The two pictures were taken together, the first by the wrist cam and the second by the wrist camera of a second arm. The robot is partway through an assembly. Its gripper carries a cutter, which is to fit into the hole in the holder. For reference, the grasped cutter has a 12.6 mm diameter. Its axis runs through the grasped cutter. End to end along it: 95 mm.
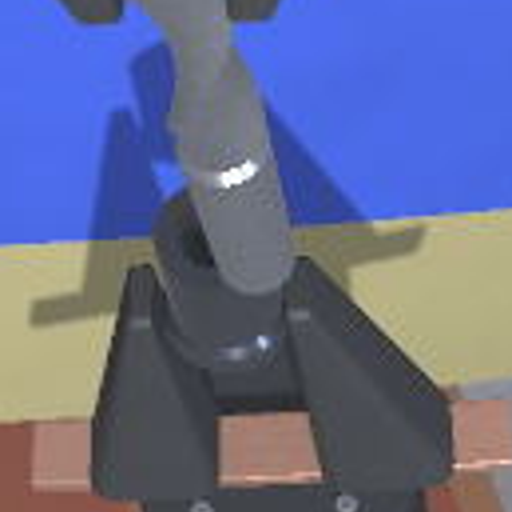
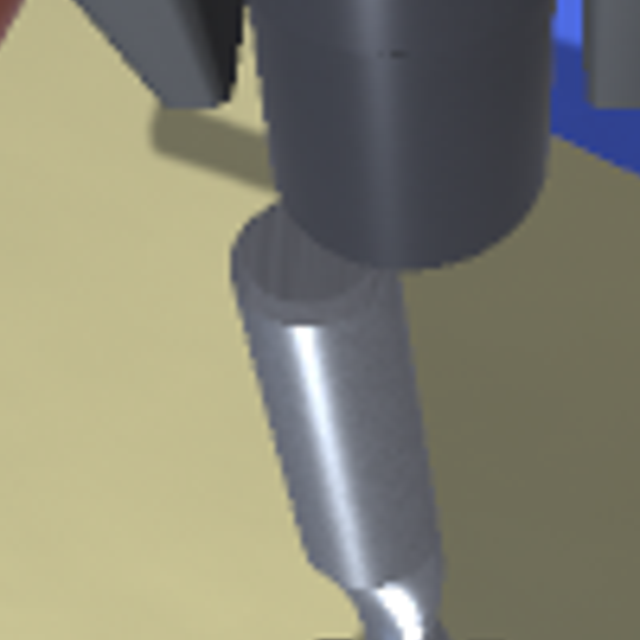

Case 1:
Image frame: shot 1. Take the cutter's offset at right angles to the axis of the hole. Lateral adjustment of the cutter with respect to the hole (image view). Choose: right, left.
Left

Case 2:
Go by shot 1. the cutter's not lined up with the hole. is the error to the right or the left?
to the right

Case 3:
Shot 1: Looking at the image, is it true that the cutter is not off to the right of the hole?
No

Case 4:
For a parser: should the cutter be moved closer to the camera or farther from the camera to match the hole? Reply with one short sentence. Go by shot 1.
It should be moved farther from the camera.

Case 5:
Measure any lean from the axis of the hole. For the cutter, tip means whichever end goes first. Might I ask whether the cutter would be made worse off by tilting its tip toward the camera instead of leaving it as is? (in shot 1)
No

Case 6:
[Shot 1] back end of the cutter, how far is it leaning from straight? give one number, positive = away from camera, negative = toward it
-4°

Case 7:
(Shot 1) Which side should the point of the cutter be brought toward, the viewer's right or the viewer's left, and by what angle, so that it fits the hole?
The viewer's left, 4°
